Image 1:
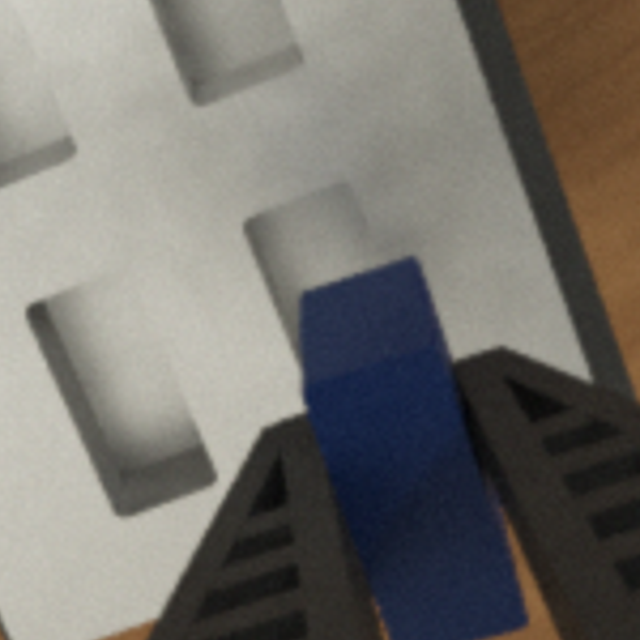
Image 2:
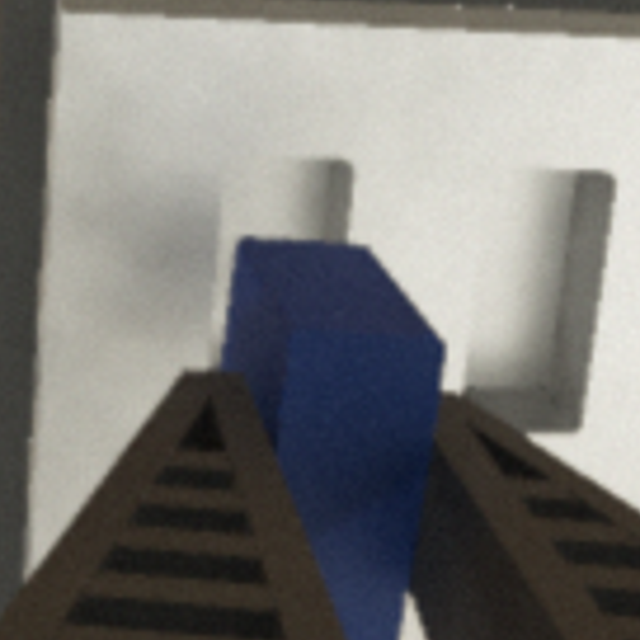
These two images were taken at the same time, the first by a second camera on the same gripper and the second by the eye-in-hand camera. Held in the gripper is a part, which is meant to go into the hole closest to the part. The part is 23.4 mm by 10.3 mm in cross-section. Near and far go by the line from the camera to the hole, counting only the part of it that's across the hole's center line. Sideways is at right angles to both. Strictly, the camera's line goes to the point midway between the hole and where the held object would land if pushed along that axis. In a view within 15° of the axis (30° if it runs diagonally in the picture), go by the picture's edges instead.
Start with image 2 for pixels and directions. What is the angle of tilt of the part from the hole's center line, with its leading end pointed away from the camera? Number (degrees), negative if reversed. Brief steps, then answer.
Leading end at (284, 389)
20 mm back along its center line: (339, 490)
If it were straight, that would be at (323, 488)
The difference has a component of 7.3 px away from the camera
At about 13.83 px/mm, that's 7.3 / 13.83 = 0.5 mm
Its back end leans asin(0.5 / 20) = 1° that way, so its leading end points towards the camera
Answer: -1

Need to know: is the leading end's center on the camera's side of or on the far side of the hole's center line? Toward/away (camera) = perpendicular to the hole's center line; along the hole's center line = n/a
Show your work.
Image 2: leading end at (284, 389), hole at (278, 292)
Image 1: leading end at (400, 401), hole at (339, 313)
Let g be the gap along the axis, d the offset away from image 2's camera, and s the offset to the right in image 2
s ≈ -2.6 mm
In image 2 it looks 6.8 mm out along the axis: 0.32 g + 0.95 d + 0.02 s = 6.8
In image 1 it looks 8.3 mm out along the axis: 0.31 g - 0.79 d + 0.53 s = 8.3
Solving: g = 26.7 mm, d = -1.8 mm
Answer: camera's side

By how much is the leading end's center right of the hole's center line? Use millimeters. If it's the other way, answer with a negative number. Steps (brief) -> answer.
Leading end at (284, 389), hole at (278, 292)
Gap along the axis ≈ 27.1 mm
Pushed straight in, it lands at (243, 286)
Its miss has a component of 30.1 px left
Scale that way ≈ 11.54 px/mm
Offset = 30.1 / 11.54 = 2.6 mm
Answer: -2.6

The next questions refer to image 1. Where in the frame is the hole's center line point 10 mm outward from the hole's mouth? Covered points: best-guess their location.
(347, 345)

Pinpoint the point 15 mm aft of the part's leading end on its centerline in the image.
(410, 470)

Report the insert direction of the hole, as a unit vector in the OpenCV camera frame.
[0.03, -0.33, 0.94]

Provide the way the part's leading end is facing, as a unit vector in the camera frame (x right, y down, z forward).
[0.08, -0.35, 0.93]

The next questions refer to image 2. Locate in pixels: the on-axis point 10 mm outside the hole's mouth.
(294, 327)

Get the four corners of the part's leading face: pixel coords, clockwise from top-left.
(236, 234), (373, 244), (330, 536), (198, 528)

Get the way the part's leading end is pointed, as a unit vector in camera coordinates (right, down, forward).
[-0.06, -0.33, 0.94]

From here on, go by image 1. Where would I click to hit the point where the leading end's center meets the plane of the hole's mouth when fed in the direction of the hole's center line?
(371, 305)
